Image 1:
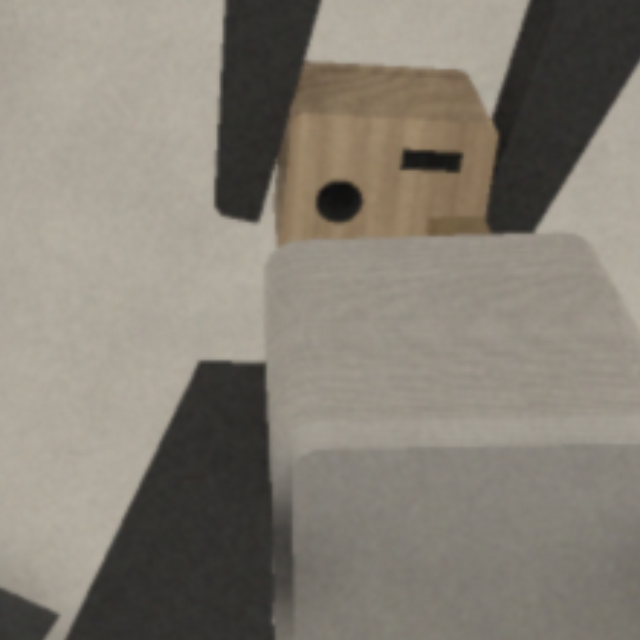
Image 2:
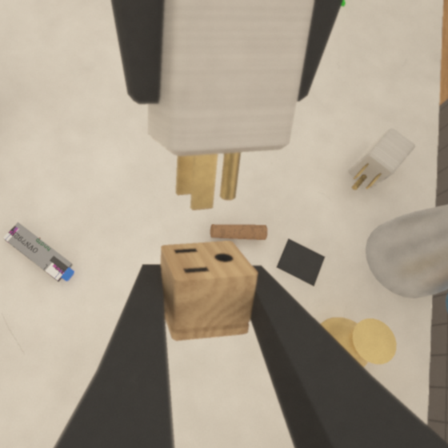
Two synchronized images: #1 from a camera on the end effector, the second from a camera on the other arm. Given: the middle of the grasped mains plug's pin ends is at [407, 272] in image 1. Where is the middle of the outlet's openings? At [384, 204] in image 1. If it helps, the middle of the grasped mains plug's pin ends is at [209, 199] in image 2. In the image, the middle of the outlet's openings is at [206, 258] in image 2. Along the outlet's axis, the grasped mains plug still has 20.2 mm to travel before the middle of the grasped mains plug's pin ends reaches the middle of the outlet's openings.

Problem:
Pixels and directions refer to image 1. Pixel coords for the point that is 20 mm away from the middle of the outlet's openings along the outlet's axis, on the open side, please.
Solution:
[401, 271]
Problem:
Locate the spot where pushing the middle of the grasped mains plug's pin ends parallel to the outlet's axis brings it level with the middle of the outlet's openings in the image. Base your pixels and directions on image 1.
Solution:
[390, 205]
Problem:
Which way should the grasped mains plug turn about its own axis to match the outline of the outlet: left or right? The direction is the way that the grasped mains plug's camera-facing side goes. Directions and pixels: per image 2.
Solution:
Left
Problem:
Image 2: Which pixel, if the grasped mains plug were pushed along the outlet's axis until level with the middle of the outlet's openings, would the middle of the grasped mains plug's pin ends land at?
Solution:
[204, 258]
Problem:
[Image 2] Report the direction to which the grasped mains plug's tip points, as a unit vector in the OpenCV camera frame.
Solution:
[0.00, 0.90, 0.44]
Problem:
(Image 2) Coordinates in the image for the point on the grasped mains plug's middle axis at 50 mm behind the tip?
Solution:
[226, 5]
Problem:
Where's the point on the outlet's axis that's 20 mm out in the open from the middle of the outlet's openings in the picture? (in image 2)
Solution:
[211, 200]
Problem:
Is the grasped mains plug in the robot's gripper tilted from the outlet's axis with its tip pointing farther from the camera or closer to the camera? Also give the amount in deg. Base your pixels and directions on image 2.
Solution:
0°
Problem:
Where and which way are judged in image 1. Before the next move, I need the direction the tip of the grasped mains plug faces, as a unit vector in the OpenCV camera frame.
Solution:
[0.06, -0.43, 0.90]
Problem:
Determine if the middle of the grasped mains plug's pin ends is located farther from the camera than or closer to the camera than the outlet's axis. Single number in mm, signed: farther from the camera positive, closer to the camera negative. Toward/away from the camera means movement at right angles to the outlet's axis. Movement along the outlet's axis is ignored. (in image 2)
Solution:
-0.2
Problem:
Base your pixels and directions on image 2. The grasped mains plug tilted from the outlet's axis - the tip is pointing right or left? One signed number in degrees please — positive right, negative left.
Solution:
0
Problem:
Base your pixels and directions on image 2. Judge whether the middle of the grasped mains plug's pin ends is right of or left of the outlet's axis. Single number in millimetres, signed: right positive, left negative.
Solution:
-0.6
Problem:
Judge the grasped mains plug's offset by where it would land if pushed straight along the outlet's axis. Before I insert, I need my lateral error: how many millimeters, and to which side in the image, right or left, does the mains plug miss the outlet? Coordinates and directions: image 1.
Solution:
0.6 mm, right
